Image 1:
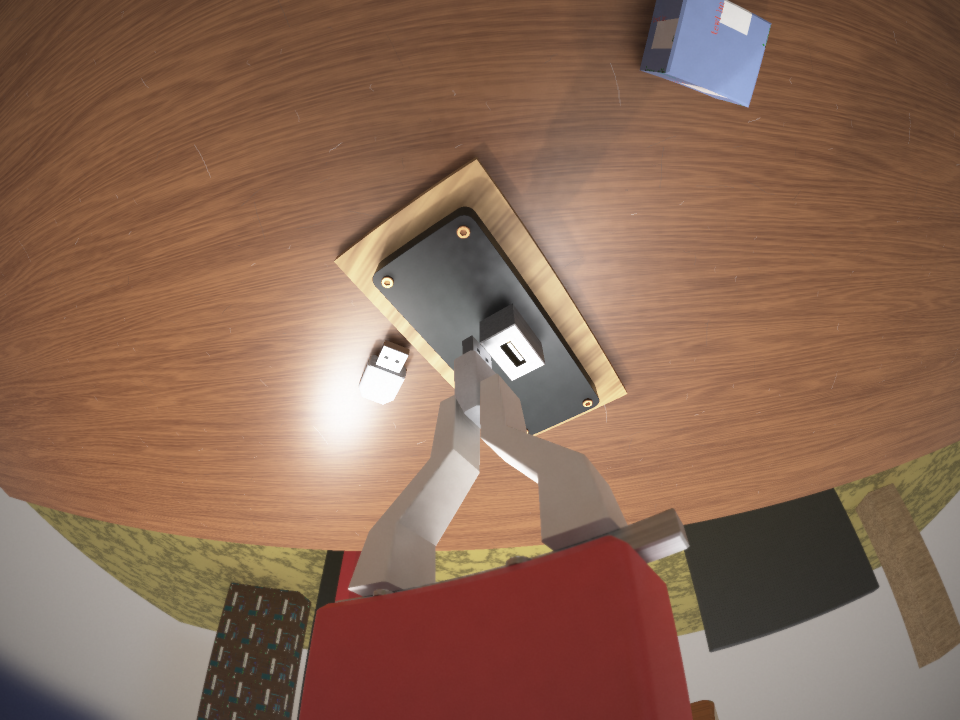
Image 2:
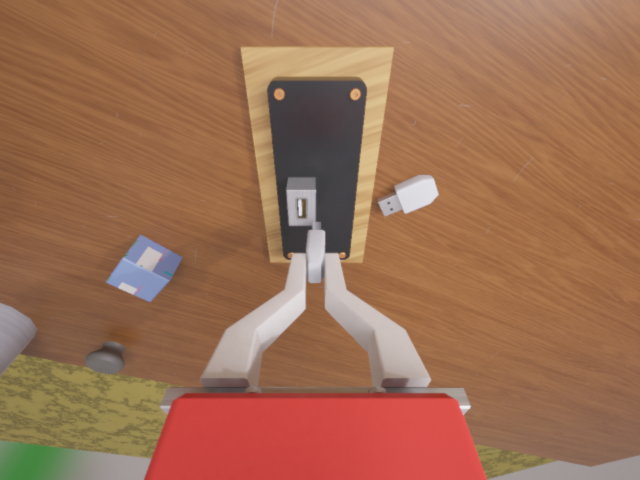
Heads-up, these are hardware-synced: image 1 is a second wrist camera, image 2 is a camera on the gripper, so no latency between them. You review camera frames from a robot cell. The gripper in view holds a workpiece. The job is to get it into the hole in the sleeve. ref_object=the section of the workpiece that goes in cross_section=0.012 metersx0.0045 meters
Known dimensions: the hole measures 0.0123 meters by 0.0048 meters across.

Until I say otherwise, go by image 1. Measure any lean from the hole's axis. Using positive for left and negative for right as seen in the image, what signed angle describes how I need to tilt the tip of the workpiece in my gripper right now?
-3°

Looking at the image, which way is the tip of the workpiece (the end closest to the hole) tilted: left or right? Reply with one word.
left

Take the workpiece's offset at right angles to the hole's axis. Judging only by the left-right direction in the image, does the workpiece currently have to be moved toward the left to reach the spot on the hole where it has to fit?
No

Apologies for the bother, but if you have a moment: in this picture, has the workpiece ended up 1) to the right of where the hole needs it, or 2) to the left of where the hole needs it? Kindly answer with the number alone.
2

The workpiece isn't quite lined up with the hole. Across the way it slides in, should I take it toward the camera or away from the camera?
away

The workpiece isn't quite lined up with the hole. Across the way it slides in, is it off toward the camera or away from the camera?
toward
